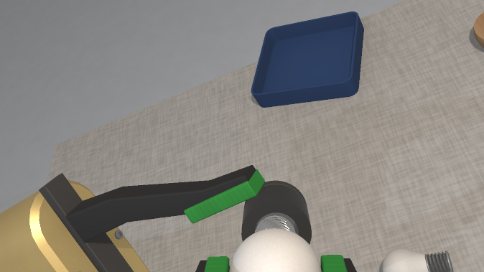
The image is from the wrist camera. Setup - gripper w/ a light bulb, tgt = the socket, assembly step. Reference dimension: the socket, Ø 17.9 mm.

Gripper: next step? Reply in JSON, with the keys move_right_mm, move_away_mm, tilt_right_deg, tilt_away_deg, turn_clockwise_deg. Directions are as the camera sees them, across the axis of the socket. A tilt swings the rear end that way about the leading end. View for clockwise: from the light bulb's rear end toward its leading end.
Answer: {"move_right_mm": 0.4, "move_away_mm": 0.0, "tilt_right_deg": 1, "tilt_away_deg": 3, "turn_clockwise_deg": 0}
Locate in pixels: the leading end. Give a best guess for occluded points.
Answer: (275, 234)
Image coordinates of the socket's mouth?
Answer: (276, 233)
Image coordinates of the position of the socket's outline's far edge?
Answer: (277, 254)
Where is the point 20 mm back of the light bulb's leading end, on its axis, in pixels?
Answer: (275, 255)
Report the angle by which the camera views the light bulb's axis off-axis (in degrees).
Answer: 21.9°
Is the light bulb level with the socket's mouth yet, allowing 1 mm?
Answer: Yes
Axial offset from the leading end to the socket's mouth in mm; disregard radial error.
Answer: 1 mm
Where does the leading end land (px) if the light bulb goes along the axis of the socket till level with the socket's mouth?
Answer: (275, 233)
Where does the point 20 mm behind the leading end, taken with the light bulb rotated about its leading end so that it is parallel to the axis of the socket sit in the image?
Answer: (276, 258)
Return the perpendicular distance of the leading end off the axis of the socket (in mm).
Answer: 0 mm
